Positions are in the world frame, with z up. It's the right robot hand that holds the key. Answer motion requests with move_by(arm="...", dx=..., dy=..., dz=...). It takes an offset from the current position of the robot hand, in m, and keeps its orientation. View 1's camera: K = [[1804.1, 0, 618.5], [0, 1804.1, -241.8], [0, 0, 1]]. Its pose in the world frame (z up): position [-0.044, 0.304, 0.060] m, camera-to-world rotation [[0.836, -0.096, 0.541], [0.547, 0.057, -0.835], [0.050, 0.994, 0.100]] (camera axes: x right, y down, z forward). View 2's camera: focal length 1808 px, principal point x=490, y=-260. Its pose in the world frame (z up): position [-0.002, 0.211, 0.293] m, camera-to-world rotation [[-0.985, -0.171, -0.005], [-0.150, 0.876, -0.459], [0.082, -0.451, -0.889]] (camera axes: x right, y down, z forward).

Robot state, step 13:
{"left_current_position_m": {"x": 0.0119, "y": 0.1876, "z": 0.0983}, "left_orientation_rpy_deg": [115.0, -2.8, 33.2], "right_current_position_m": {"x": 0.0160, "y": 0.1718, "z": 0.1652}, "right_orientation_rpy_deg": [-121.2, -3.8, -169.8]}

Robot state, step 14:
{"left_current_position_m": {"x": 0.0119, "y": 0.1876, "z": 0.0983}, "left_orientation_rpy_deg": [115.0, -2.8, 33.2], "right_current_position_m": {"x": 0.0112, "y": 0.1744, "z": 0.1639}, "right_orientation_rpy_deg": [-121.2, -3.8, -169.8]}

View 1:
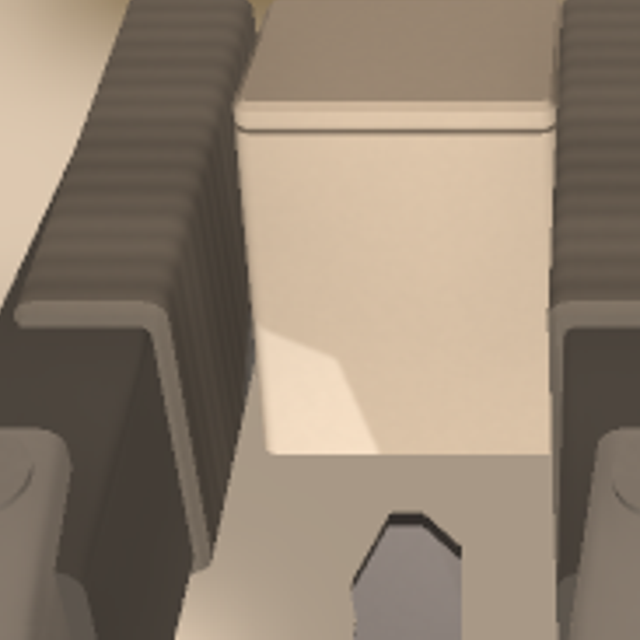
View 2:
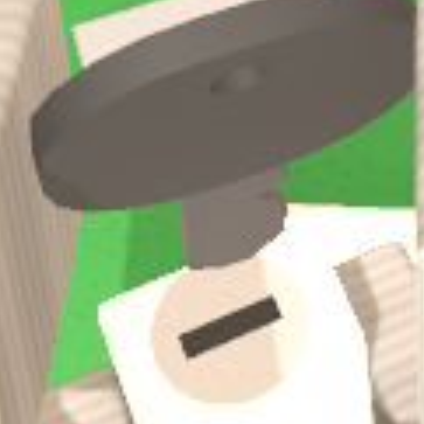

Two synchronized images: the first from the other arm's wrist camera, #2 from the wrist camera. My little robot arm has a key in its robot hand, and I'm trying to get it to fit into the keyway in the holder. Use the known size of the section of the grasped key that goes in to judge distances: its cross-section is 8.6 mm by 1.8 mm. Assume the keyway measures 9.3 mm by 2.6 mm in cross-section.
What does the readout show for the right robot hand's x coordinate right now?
0.0112 m
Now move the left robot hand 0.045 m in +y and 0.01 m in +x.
move_by(arm="left", dx=0.0100, dy=0.0450, dz=0.0000)
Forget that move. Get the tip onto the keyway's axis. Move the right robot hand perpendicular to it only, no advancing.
move_by(arm="right", dx=0.0015, dy=0.0010, dz=0.0001)
